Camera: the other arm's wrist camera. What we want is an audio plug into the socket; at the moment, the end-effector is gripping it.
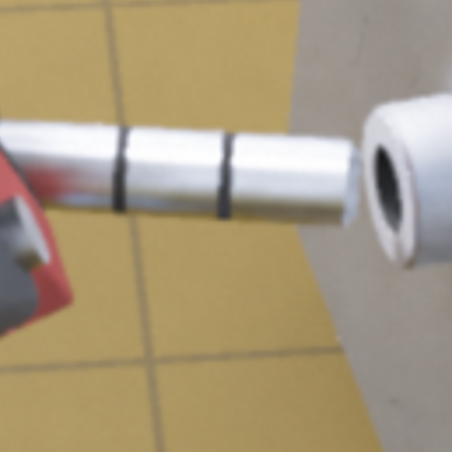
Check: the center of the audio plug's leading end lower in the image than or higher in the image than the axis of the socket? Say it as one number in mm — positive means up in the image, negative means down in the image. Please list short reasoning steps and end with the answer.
Tip at [359, 184], socket at [388, 189]
Gap along the axis ≈ 2.3 mm
Pushed straight in, it lands at [389, 178]
Its miss has a component of 10.1 px up in the image
Scale that way ≈ 13.86 px/mm
Offset = 10.1 / 13.86 = 0.7 mm
=> 0.7
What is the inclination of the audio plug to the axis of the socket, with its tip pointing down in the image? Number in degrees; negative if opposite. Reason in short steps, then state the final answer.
Tip at [359, 184]
20 mm back along its center line: [82, 168]
If it were straight, that would be at [89, 234]
The difference has a component of 67.5 px up in the image
At about 14.07 px/mm, that's 67.5 / 14.07 = 4.8 mm
Its rear end leans asin(4.8 / 20) = 14° that way, so its tip points down in the image
=> 14
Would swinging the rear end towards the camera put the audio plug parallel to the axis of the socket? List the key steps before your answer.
If it were straight, the audio plug would be seen about 75° from end-on
It's seen about 89° from end-on
Its rear end leans 89 - 75 = 14° away from the camera, so its tip points towards the camera
=> Yes
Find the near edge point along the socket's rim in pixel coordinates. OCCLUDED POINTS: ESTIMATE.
[401, 187]
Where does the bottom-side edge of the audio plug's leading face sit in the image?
[357, 215]
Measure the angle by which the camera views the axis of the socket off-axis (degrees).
74 degrees
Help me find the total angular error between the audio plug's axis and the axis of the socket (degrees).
20 degrees
